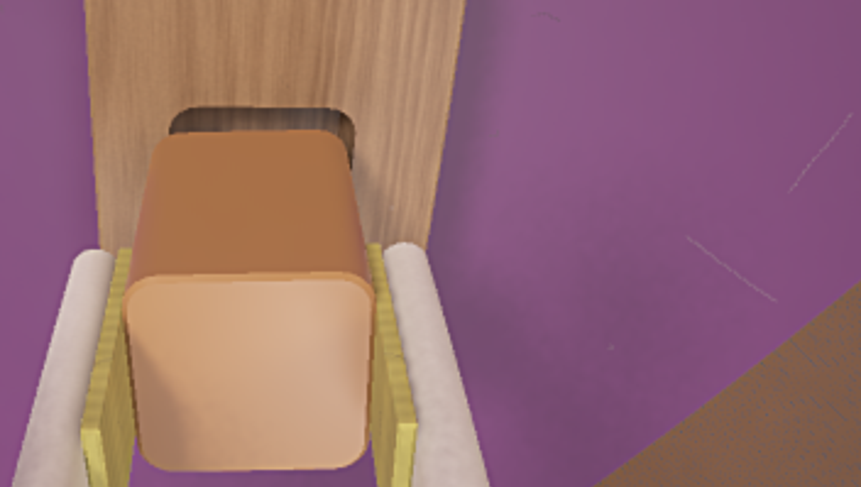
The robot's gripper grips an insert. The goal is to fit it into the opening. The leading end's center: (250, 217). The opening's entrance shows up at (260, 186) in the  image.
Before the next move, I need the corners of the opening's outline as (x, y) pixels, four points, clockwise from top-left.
(168, 106), (358, 108), (341, 257), (170, 257)
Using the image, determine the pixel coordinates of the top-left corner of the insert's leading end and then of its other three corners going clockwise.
(154, 136), (342, 131), (339, 292), (166, 295)
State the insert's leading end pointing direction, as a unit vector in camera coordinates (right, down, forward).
[0.02, -0.57, 0.82]
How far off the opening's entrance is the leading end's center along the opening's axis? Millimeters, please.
11.4 mm
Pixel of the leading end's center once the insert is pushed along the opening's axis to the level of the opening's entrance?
(248, 181)
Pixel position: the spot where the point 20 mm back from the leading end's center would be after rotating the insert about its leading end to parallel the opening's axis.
(256, 289)
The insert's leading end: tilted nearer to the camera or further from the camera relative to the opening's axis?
Further
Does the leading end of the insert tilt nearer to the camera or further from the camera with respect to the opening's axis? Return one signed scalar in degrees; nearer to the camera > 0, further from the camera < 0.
-8
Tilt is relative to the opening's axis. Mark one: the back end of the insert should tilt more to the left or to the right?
right
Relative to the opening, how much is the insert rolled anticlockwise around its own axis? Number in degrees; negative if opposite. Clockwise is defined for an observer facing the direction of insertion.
3
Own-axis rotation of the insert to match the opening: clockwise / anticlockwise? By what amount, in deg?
3° clockwise
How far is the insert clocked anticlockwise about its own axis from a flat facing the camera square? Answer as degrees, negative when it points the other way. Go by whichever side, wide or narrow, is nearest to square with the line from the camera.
1
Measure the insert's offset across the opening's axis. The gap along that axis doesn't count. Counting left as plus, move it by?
-2.1 mm
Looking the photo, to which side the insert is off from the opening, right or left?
Left
